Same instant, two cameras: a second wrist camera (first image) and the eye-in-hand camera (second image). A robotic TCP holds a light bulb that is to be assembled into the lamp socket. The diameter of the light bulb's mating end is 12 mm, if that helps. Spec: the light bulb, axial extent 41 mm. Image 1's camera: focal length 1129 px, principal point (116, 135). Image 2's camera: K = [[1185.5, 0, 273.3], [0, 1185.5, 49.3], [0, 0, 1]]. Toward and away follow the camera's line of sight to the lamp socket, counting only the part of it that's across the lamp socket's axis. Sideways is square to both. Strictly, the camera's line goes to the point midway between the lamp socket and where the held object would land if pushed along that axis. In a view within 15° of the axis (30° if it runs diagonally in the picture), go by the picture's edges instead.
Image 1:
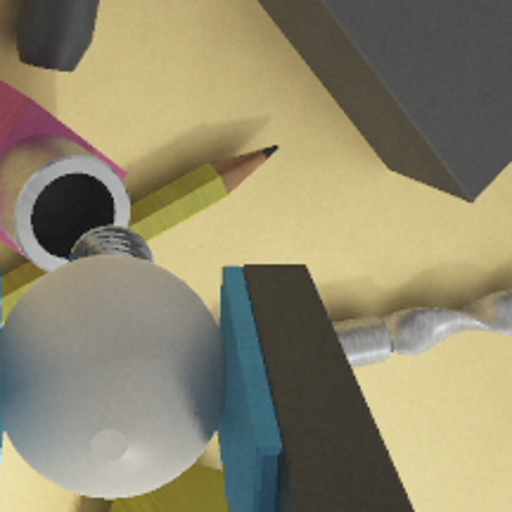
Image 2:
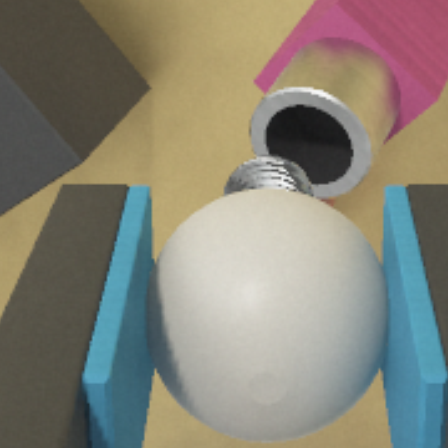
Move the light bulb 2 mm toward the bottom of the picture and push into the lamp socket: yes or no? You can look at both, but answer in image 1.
No. That move goes the wrong way. Swing the light bulb's tail end 20° right and 8° toward the top of the picture, pivoting on its leading end. Move the light bulb 2 mm toward the top of the picture. Then slide it straight in.
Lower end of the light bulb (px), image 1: (111, 262)
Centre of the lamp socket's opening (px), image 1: (73, 216)
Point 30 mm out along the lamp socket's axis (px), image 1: (149, 280)
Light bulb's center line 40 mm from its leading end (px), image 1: (109, 439)
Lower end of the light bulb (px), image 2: (268, 194)
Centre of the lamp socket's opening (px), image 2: (308, 145)
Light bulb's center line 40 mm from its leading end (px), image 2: (267, 382)
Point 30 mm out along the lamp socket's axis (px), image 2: (228, 272)
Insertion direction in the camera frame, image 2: [0.35, -0.45, 0.82]
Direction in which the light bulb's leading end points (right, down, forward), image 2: [0.00, -0.35, 0.94]
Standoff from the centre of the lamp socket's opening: 16 mm
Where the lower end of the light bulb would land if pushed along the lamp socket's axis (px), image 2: (308, 132)
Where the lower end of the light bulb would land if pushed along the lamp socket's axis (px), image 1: (74, 230)
